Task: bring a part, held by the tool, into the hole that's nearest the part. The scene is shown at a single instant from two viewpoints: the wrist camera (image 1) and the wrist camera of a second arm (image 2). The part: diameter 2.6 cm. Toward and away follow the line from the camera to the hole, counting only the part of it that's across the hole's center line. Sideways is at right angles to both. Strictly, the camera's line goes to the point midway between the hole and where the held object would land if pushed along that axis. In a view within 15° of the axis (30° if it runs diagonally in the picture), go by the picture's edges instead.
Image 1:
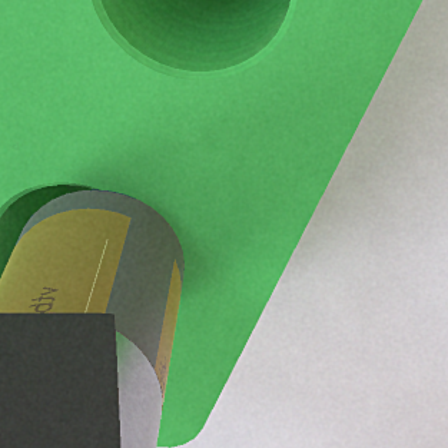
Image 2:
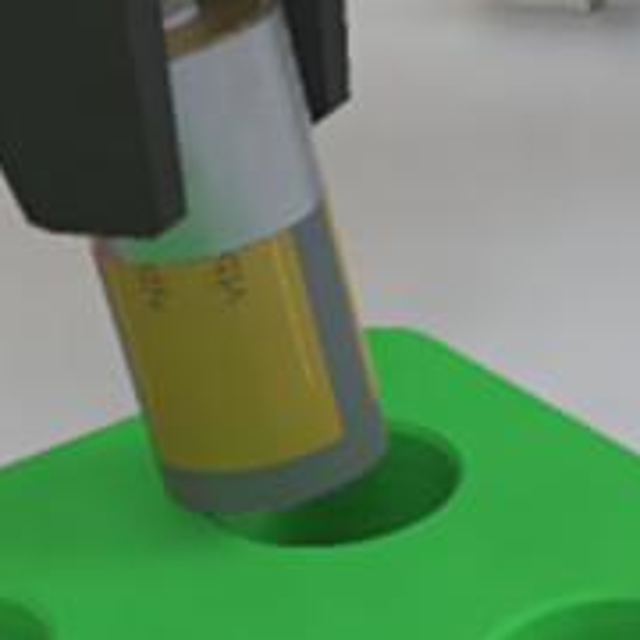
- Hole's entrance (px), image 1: (75, 265)
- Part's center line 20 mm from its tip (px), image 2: (230, 295)
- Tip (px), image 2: (276, 461)
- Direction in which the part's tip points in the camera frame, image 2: [0.17, 0.79, 0.59]
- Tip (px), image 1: (100, 262)
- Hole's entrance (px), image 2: (332, 479)
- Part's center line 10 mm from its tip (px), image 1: (88, 302)

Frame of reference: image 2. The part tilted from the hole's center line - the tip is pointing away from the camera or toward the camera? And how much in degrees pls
3 degrees toward
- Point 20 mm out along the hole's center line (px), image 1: (29, 350)
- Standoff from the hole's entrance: 2.7 mm
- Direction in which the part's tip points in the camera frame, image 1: [0.00, -0.32, 0.95]
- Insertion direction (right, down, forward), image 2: [0.06, 0.77, 0.63]
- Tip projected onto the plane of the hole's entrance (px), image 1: (105, 252)
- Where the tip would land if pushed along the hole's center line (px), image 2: (280, 482)
